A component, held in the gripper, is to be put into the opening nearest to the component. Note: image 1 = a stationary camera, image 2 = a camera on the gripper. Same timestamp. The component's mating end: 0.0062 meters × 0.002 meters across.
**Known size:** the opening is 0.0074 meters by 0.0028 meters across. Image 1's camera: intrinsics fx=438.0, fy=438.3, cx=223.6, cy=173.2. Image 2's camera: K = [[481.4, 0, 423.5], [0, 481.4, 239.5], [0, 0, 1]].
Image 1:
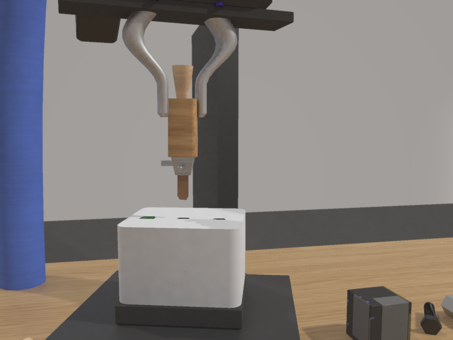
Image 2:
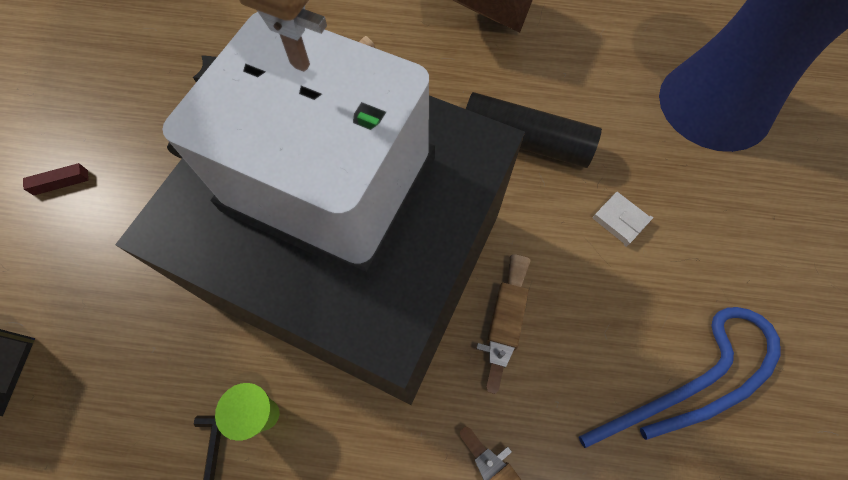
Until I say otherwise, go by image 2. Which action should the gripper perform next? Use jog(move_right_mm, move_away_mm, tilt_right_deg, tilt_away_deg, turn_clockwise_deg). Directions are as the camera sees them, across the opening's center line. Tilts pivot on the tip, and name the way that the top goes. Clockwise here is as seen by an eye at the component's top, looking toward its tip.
jog(0.1, -0.1, 0, 0, 0)
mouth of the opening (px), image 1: [183, 218]
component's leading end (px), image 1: [183, 199]
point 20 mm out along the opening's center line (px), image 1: [183, 183]
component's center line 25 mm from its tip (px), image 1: [183, 155]
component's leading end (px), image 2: [300, 68]
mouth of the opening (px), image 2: [309, 93]
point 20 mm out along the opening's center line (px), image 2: [292, 43]
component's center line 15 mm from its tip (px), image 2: [286, 27]
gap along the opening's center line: 11 mm
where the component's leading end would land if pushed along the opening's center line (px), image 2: [308, 93]
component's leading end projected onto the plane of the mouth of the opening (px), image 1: [183, 218]
